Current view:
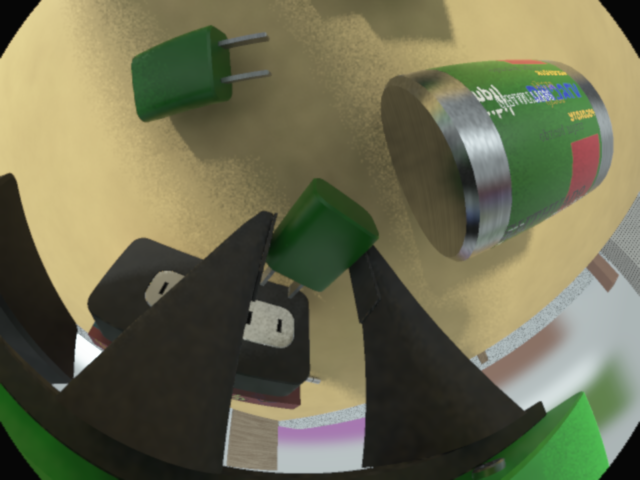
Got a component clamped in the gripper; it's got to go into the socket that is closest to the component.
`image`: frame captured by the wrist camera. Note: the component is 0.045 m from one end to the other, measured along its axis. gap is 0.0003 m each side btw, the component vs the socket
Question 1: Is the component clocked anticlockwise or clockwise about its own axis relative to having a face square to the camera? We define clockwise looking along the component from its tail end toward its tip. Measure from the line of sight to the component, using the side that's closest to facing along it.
anticlockwise
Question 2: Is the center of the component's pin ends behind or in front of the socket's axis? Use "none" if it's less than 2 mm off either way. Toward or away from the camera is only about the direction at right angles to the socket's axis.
behind
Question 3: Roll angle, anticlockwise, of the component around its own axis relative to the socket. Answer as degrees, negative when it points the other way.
-1
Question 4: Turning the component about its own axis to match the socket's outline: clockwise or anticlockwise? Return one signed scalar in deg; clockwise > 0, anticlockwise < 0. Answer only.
-1
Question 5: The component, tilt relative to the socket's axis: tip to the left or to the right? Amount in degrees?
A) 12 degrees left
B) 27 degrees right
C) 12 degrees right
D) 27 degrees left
A
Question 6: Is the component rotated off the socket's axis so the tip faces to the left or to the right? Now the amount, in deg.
12 degrees left
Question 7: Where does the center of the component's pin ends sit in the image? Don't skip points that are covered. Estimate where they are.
[276, 286]
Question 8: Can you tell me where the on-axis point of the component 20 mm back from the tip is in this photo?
[303, 256]
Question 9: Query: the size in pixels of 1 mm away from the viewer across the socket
2.0
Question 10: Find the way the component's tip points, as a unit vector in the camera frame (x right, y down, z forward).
[-0.59, 0.66, 0.45]
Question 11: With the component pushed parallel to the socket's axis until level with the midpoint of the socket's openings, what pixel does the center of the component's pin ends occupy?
[270, 300]
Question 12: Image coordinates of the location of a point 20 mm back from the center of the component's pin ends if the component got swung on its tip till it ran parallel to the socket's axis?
[292, 250]
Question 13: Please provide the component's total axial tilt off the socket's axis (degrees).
12
